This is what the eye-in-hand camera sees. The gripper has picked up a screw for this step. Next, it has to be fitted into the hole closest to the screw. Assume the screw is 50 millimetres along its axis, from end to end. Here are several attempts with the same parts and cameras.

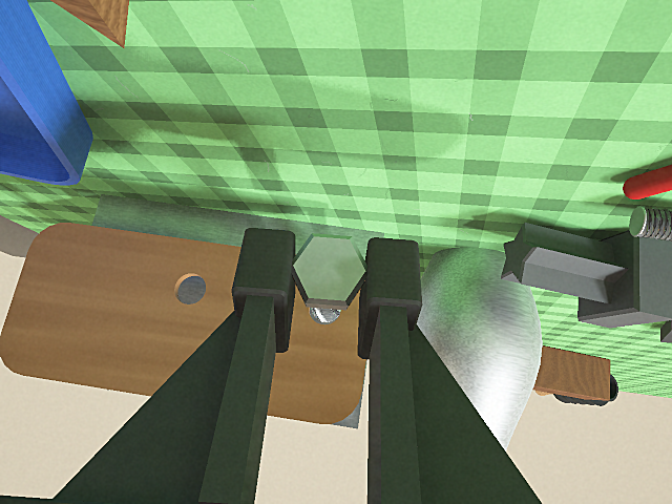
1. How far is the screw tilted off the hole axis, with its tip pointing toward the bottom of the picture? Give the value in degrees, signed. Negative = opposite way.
-2

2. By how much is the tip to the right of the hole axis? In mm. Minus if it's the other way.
+0.9
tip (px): (326,307)
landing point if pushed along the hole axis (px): (328,314)

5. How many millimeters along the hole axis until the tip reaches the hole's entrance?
Can't tell exactly from nearly end-on: roughly 1 to 17 mm. A look from the side would help.

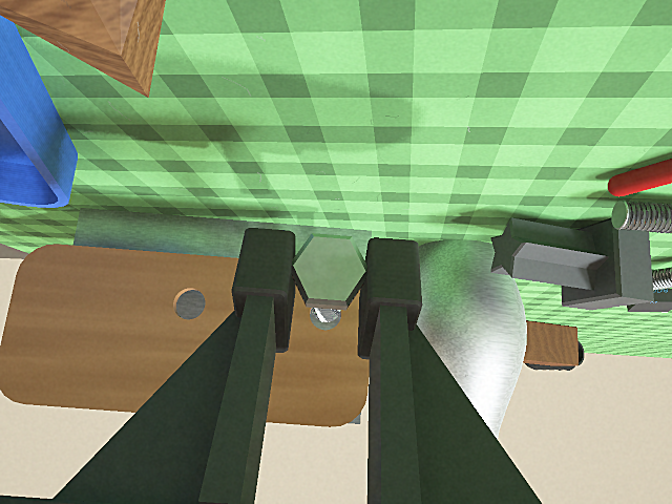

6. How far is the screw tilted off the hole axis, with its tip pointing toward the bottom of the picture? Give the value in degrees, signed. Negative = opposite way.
0

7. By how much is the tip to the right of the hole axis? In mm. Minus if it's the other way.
+0.1
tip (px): (326,307)
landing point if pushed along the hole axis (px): (325,314)

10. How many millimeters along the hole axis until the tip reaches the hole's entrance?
Can't tell exactly from nearly end-on: roughly 4 to 21 mm. A look from the side would help.

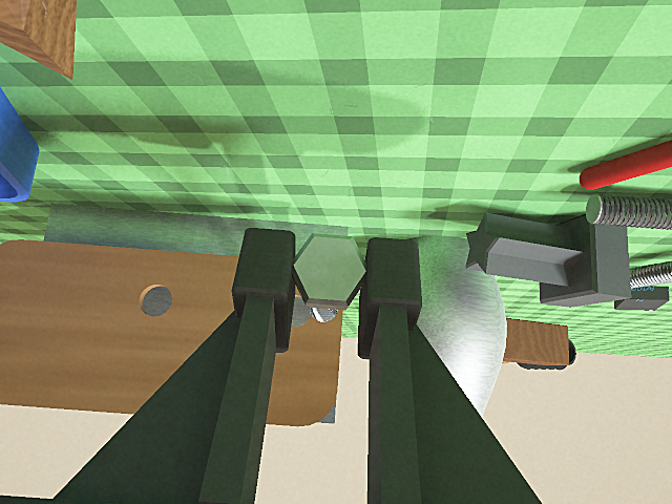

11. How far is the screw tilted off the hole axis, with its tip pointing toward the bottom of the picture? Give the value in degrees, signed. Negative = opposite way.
0

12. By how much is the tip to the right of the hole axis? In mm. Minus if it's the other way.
+7.9
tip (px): (323,307)
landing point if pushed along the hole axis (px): (323,312)

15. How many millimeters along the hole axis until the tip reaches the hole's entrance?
Can't tell exactly from nearly end-on: roughly 1 to 17 mm. A look from the side would help.

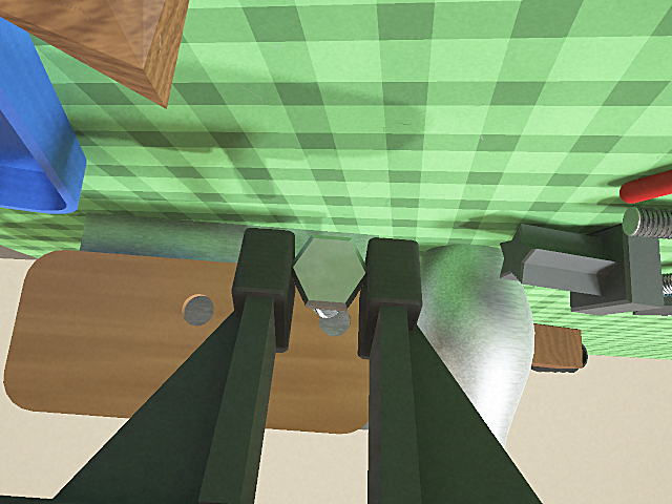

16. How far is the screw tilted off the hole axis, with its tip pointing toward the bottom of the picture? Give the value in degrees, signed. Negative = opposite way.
-2

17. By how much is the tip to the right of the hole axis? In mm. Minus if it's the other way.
-2.5
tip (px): (326,303)
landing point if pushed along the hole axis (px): (325,310)

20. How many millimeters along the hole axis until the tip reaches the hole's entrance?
Can't tell exactly from nearly end-on: roughly 4 to 20 mm. A look from the side would help.

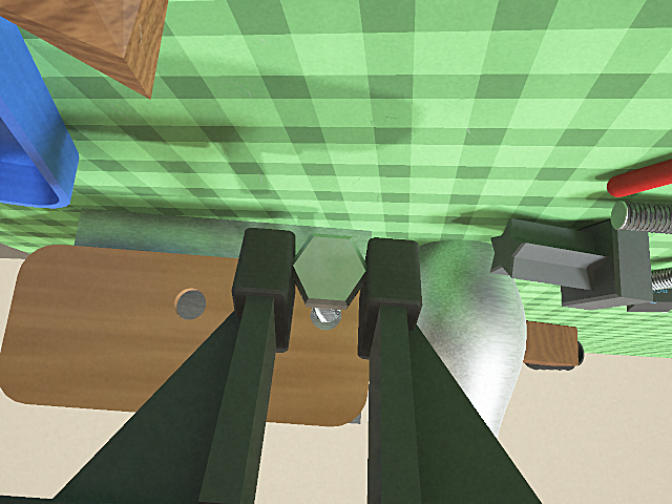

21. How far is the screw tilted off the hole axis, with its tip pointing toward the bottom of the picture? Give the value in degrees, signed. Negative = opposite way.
0

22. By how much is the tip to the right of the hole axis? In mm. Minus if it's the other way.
0.0
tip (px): (326,307)
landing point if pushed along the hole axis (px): (325,314)

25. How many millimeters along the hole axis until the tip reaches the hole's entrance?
Can't tell exactly from nearly end-on: roughly 5 to 21 mm. A look from the side would help.

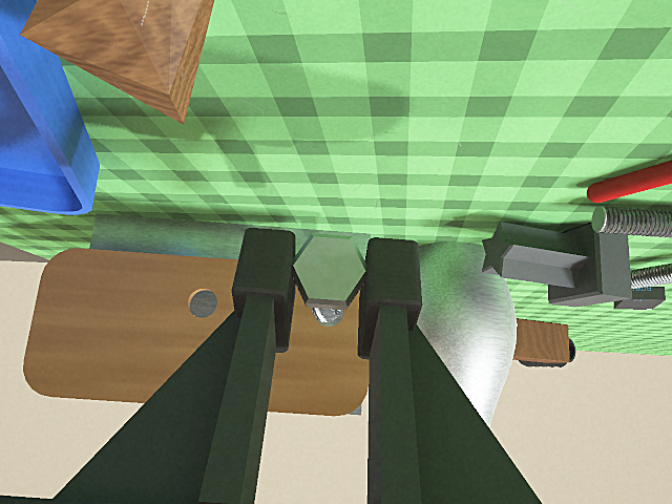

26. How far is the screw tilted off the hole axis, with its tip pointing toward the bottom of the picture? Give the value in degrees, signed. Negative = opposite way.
0

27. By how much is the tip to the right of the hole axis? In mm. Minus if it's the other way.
-1.3
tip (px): (326,307)
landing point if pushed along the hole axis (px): (324,318)

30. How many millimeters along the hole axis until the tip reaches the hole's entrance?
Can't tell exactly from nearly end-on: roughly 15 to 33 mm. A look from the side would help.

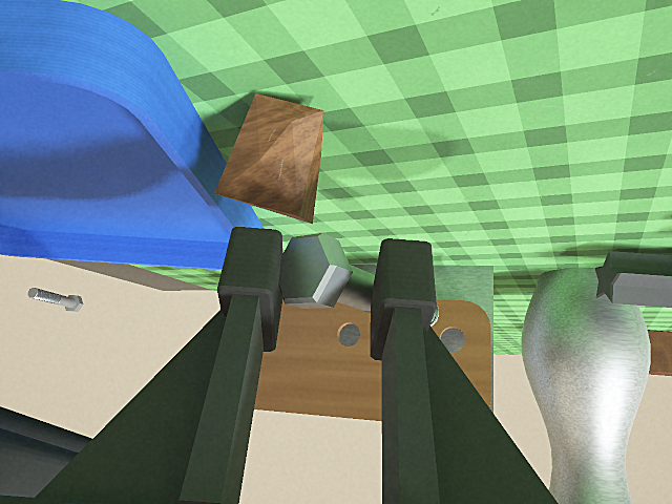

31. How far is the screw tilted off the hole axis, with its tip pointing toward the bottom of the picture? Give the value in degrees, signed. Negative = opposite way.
+2

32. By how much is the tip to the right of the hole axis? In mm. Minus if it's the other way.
-1.7
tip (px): (425,313)
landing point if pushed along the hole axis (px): (447,341)

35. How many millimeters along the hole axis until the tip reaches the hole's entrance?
Can't tell exactly from nearly end-on: roughly 55 to 76 mm. A look from the side would help.
